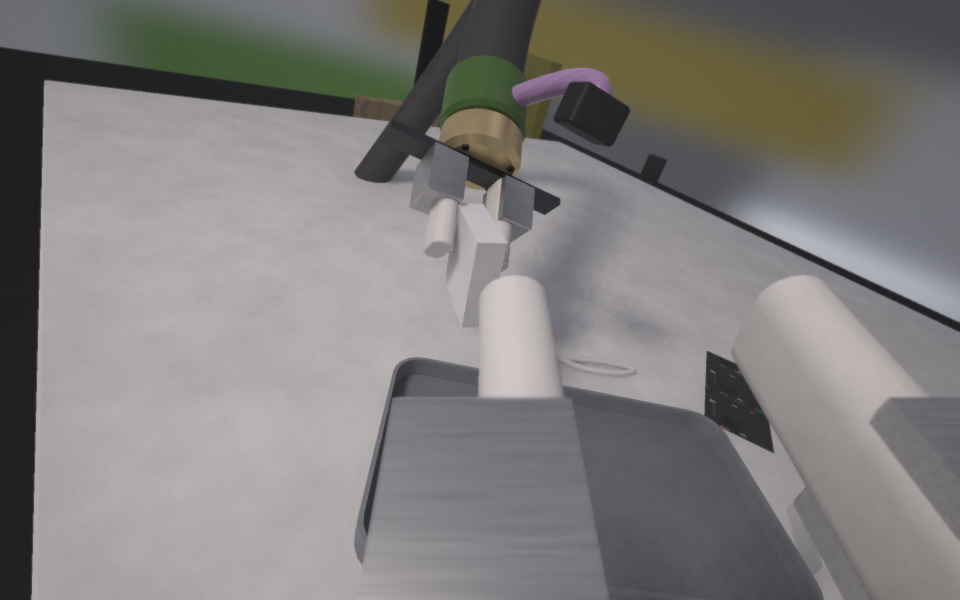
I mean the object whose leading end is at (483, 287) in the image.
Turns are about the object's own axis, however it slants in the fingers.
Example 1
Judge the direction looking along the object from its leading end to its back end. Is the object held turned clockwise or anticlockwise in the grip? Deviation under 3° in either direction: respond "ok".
Anticlockwise
